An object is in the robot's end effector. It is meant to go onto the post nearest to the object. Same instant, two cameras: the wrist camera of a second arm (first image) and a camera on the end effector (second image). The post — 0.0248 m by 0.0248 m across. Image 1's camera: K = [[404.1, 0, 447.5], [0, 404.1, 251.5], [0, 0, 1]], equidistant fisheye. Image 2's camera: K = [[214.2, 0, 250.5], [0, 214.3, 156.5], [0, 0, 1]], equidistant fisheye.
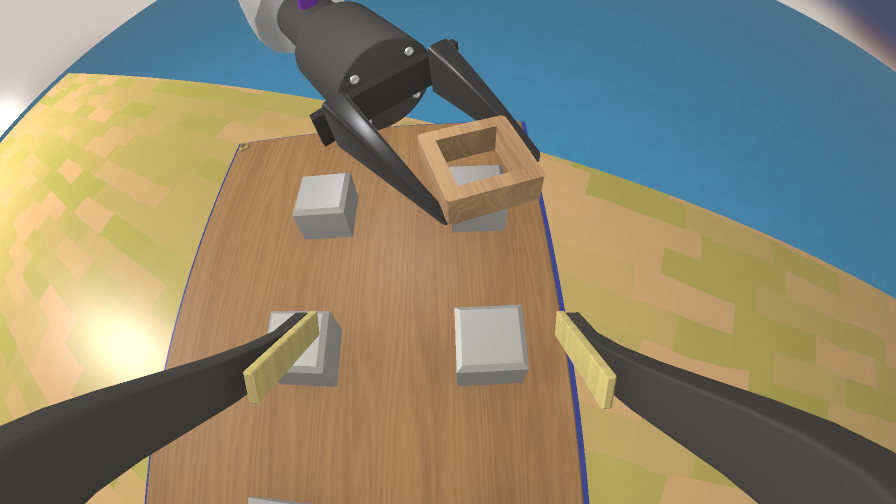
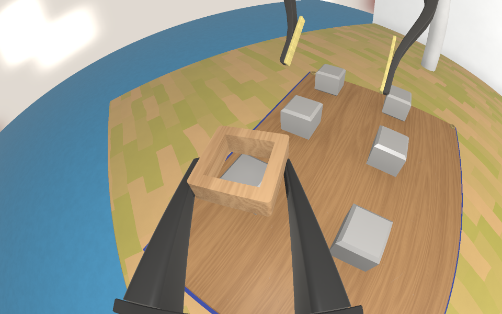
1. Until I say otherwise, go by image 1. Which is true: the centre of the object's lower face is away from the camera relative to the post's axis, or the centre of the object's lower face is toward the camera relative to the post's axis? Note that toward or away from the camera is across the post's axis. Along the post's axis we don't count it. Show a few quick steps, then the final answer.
Image 1: lower end at (478, 177), post at (477, 182)
Image 2: lower end at (244, 174), post at (247, 172)
Let g be the gap along the axis, d the offset away from image 1's camera, and s the offset to the right in image 1
s ≈ 0.0 mm
In image 1 it looks 2.0 mm out along the axis: 0.69 g + 0.73 d = 2.0
In image 2 it looks -1.2 mm out along the axis: 0.61 g - 0.51 d + 0.61 s = -1.2
Solving: g = 0.2 mm, d = 2.6 mm
=> Away
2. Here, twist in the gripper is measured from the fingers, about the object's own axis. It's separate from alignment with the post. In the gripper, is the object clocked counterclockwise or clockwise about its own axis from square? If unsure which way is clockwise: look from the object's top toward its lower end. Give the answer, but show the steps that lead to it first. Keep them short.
Across its lower end, its midline runs from (432, 189) to (520, 166)
Square in the fingers, that would run from (439, 199) to (513, 158)
So it's rolled about 18° clockwise
=> Clockwise
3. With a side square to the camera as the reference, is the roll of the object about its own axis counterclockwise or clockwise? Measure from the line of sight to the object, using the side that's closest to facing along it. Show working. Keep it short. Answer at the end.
Across its lower end, its midline runs from (432, 189) to (520, 166)
Square to the camera, that would run from (430, 176) to (525, 179)
So it's rolled about 22° counterclockwise
=> Counterclockwise
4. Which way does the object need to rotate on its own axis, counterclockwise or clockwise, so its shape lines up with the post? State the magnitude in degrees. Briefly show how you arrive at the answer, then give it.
Across its lower end, its midline runs from (432, 189) to (520, 166)
Matched to the post, that would run from (430, 179) to (524, 176)
So it's rolled about 17° counterclockwise
=> Clockwise, 17°
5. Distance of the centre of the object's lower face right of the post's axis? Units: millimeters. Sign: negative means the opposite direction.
0.0
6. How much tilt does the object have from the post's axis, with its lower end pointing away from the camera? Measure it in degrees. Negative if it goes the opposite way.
0
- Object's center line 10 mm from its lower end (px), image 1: (478, 161)
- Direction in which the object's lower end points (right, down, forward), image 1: [0.04, 0.55, 0.83]
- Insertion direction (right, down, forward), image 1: [0.04, 0.55, 0.83]
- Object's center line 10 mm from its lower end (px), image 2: (241, 163)
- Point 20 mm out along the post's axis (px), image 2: (242, 147)
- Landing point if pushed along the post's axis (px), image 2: (244, 175)
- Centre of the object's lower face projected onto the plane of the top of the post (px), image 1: (478, 177)
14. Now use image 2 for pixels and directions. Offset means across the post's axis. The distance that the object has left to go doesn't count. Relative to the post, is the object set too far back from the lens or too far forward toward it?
Too far forward toward the lens, 1.6 mm.
